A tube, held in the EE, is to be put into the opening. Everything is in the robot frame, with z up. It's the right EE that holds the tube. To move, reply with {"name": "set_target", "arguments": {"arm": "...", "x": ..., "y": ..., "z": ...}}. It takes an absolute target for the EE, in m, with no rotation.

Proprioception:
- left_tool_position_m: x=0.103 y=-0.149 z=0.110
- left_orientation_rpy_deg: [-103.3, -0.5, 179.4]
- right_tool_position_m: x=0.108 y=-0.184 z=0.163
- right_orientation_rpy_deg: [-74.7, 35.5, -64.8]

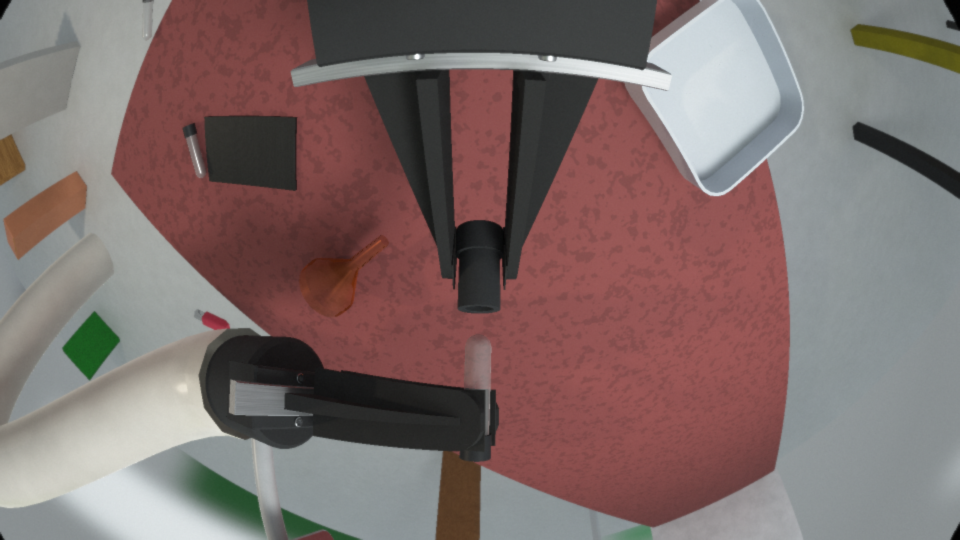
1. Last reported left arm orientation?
[-103.3, -0.5, 179.4]

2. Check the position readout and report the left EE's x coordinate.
0.103 m
